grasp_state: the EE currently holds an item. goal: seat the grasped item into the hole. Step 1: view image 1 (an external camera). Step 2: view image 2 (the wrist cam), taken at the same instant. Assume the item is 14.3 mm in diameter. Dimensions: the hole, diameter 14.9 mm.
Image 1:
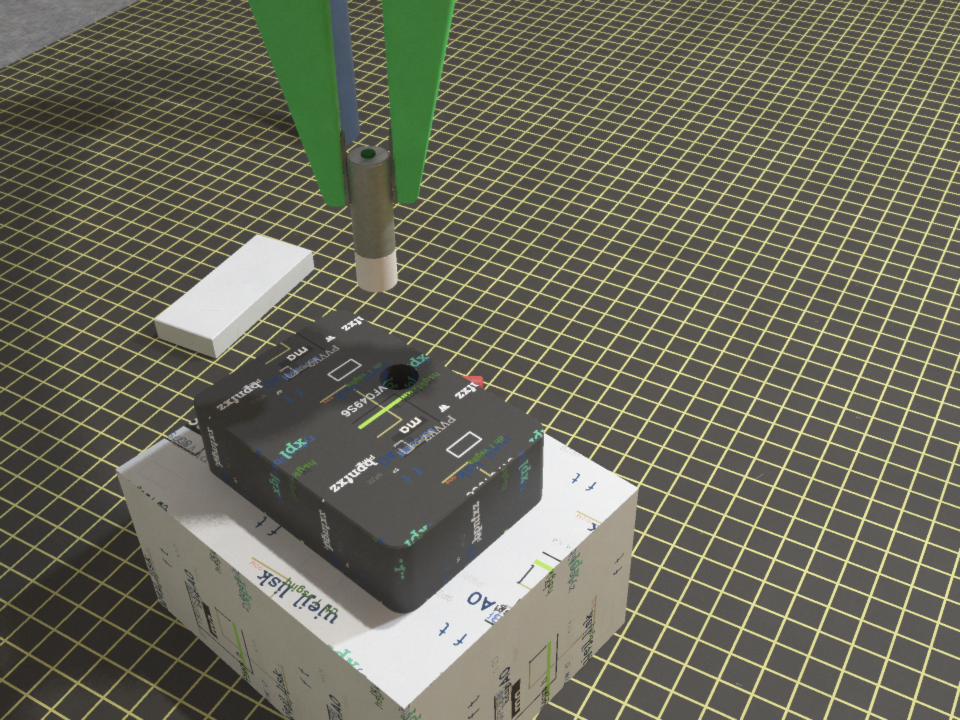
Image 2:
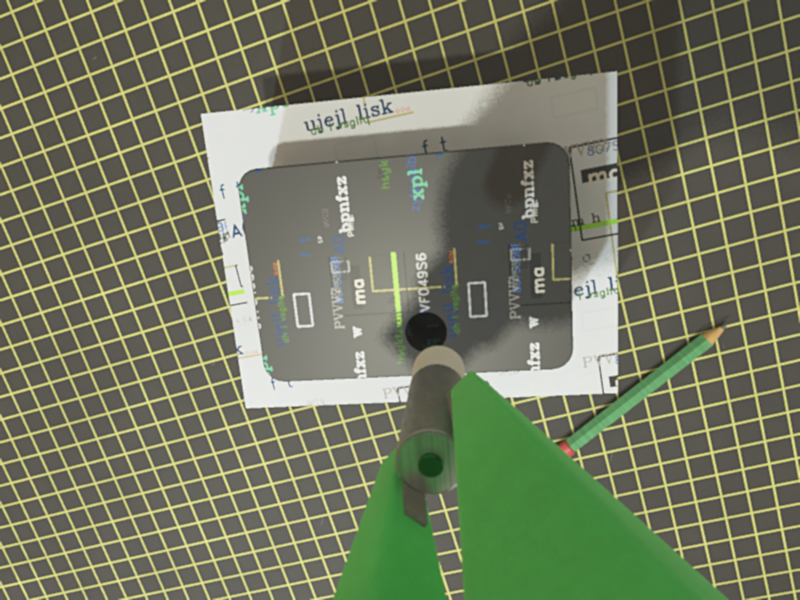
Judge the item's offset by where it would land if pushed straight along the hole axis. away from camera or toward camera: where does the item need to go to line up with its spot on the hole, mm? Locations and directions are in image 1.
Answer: toward camera, 3.8 mm
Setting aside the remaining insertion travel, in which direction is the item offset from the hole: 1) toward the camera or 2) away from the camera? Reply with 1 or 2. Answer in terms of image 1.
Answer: 2
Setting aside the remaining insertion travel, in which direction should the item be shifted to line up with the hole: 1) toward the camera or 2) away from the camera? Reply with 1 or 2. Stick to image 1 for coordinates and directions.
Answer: 1
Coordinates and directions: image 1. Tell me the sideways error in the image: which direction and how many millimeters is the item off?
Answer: Left, 4.6 mm
